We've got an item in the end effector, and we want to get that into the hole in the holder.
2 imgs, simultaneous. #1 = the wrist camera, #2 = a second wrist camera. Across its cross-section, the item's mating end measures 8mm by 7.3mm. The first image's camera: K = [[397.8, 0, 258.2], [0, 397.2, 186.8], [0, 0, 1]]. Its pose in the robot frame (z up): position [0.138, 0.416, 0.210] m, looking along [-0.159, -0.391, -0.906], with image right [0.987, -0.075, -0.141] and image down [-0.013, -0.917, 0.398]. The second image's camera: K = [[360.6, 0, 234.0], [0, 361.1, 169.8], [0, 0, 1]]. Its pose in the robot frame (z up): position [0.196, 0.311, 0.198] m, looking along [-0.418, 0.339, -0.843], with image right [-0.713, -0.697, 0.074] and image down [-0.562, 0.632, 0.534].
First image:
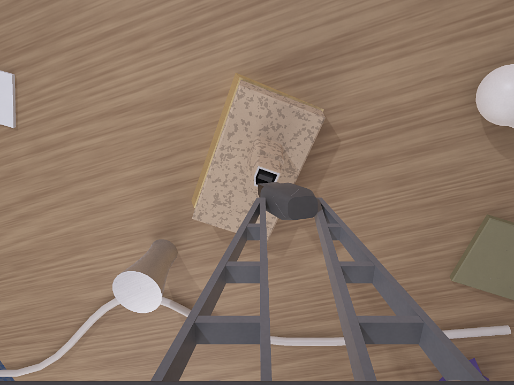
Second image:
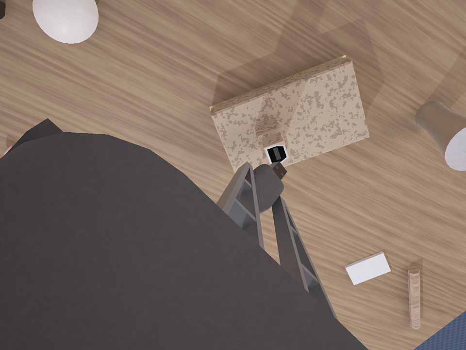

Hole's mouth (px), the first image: (265, 179)
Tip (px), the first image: (267, 191)
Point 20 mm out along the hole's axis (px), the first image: (265, 200)
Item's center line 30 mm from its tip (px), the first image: (297, 205)
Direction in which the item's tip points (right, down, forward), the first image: [-0.32, -0.14, 0.94]
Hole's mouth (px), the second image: (277, 154)
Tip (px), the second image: (277, 170)
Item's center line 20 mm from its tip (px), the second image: (261, 187)
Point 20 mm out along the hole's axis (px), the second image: (283, 172)
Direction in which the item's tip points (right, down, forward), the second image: [0.41, -0.34, 0.85]
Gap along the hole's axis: 16.5 mm
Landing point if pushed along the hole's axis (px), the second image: (272, 156)
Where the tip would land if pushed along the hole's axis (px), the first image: (266, 174)

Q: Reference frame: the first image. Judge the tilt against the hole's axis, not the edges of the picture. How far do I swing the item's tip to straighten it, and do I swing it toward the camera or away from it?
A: 18°, toward the camera

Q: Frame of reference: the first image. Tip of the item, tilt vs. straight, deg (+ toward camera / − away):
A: -18°

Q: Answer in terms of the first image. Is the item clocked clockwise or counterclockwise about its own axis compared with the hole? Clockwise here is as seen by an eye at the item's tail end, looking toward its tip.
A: Counterclockwise

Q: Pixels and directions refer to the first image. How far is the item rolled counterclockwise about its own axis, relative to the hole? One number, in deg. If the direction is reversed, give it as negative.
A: 21

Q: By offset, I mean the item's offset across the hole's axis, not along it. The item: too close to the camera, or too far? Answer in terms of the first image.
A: Too close

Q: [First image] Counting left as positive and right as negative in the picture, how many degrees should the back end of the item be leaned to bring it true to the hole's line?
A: 19°
